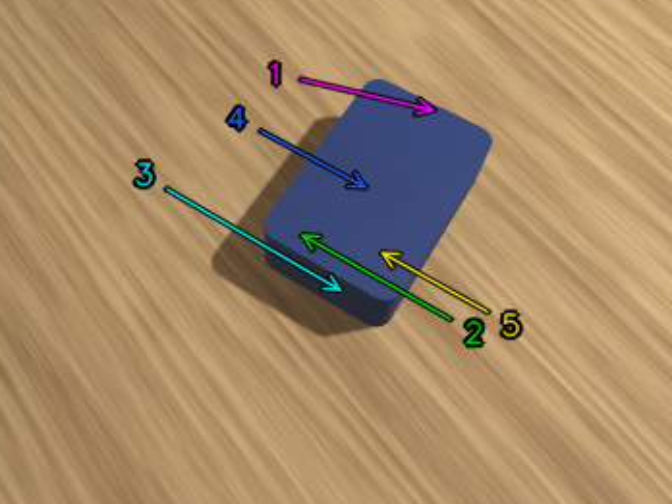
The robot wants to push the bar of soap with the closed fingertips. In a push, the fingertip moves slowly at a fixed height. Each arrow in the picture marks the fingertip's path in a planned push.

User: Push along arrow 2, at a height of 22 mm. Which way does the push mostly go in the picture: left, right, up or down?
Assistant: left

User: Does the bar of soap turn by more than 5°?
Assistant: Yes
